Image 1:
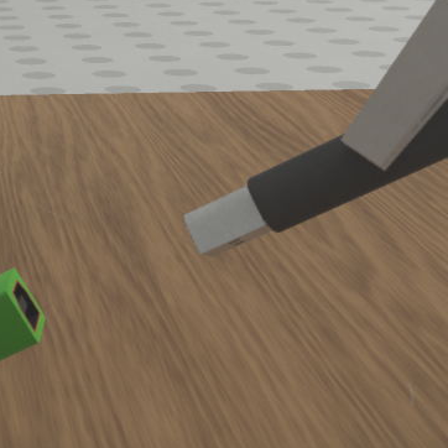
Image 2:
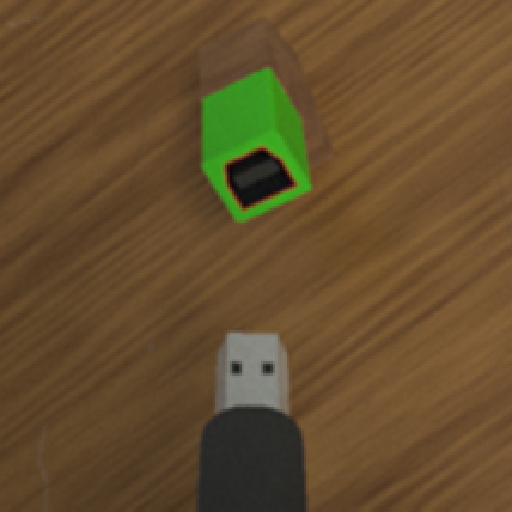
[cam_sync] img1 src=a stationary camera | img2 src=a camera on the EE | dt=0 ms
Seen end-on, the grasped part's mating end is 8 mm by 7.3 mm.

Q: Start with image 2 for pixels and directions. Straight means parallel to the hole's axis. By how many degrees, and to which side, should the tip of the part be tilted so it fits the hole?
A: 2° to the left

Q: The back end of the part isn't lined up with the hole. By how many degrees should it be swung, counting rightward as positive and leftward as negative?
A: +2°

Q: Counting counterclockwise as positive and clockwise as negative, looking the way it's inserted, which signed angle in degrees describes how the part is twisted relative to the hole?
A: -28°

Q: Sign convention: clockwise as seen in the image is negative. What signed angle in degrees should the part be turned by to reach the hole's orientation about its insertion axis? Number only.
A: 28

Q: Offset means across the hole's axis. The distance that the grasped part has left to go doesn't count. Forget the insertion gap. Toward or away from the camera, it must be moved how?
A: Toward the camera

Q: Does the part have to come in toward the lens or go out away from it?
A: in

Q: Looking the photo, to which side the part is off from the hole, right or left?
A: Left

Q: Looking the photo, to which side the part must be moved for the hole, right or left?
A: Right
